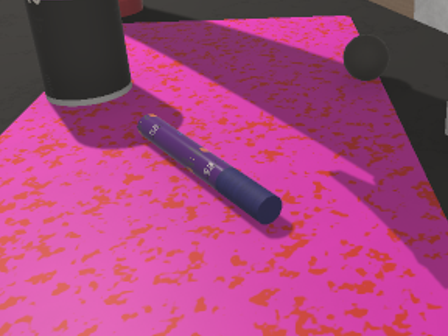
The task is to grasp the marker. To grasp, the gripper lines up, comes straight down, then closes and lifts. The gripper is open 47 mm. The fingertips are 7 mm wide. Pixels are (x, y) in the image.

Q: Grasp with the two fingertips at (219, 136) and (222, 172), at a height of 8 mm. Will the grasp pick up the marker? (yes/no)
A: no
